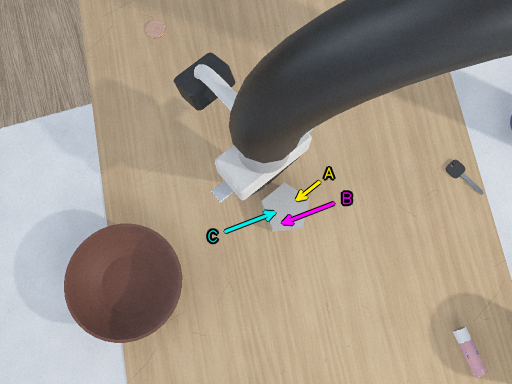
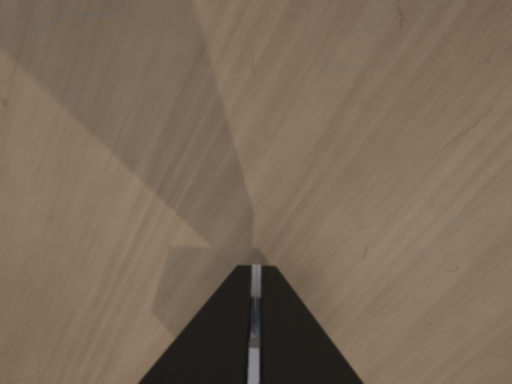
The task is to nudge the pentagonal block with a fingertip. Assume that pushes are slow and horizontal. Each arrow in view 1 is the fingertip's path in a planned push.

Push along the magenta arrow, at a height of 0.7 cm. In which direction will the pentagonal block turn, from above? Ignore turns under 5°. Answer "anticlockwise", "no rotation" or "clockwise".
clockwise
